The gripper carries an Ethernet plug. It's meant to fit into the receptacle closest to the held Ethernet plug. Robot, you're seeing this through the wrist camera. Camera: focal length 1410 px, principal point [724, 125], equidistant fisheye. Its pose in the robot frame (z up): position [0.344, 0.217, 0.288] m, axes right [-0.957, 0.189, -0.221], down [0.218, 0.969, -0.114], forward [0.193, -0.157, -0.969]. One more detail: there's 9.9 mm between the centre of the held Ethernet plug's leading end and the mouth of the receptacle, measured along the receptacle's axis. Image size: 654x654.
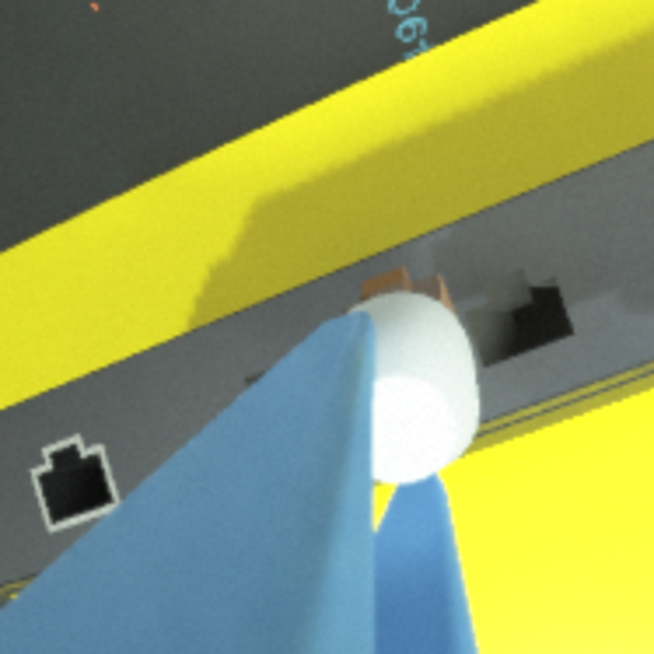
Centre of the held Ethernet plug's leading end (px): [402, 316]
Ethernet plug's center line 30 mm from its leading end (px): [398, 414]
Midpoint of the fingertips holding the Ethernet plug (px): [386, 408]
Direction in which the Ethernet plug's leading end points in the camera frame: [-0.21, -0.17, 0.96]
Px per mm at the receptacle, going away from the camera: 8.0
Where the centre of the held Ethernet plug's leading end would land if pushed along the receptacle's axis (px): [438, 315]
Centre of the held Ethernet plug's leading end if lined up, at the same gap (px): [486, 324]
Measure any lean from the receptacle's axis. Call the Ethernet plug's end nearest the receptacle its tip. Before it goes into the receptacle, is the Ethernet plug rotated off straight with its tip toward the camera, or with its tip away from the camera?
It's rotated with its tip away from the camera.
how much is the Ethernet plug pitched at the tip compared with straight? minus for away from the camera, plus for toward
-24°
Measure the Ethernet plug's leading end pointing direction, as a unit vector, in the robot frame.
[0.35, -0.35, -0.87]
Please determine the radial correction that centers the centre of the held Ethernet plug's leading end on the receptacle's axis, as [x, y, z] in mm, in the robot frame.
[-10.0, 2.6, 0.0]
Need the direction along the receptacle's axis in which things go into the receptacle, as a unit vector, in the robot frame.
[0.00, 0.00, -1.00]
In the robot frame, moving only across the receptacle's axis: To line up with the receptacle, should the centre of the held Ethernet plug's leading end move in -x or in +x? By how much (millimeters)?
-x, 10.0 mm
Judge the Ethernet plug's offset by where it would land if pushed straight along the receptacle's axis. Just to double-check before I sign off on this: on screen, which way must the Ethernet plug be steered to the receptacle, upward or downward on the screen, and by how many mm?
Downward, 1.2 mm
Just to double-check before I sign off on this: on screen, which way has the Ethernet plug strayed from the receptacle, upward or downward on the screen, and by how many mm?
Upward, 1.2 mm
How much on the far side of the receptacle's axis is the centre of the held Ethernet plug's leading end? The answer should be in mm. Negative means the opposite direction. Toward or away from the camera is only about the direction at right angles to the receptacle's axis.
10.2
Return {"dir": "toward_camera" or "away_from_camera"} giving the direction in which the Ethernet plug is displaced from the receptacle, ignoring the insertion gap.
{"dir": "away_from_camera"}
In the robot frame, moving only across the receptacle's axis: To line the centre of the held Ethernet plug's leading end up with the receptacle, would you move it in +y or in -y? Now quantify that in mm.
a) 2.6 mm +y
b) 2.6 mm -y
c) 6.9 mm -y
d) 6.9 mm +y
a
